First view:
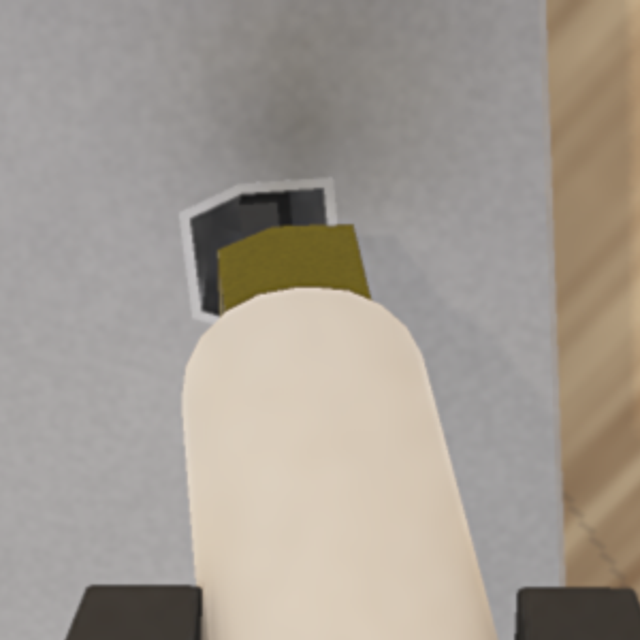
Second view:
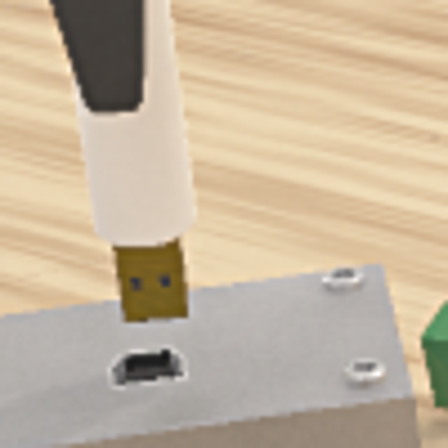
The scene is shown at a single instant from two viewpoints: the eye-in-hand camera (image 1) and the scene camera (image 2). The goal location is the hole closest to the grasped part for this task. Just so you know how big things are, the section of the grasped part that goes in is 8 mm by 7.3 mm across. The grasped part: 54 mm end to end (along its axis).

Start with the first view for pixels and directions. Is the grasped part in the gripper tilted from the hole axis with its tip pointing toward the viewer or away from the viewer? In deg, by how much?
1° away

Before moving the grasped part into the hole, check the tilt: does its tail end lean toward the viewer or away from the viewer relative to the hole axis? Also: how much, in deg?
1° toward

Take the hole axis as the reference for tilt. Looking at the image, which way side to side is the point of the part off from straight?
Left

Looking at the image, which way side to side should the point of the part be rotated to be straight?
Right

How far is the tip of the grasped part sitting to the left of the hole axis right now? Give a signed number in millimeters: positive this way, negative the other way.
-1.4

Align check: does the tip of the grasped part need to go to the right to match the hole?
no

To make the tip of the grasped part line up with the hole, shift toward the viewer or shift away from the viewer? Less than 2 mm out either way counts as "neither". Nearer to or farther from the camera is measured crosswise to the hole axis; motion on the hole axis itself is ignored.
away

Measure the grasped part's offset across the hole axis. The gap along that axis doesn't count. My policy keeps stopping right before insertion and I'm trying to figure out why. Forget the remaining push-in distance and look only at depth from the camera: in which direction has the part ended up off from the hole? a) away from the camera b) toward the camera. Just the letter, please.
b

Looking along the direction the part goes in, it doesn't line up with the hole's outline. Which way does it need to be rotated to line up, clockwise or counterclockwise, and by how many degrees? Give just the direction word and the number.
counterclockwise 5

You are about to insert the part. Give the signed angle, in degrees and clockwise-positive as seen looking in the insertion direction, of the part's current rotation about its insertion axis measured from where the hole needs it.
+5°
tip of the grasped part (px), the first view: (286, 292)
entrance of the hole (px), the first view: (262, 260)
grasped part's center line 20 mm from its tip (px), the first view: (317, 476)
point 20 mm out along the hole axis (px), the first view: (248, 432)
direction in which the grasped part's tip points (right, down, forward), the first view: [-0.09, -0.55, 0.83]
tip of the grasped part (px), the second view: (157, 305)
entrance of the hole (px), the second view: (147, 367)
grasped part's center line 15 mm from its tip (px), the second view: (142, 201)
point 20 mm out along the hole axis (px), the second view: (125, 222)
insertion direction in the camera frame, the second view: [0.09, 0.90, 0.43]
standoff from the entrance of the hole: 9.1 mm
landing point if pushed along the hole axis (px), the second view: (166, 371)
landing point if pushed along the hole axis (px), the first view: (290, 221)

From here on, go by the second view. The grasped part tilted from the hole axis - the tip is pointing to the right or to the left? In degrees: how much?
0°
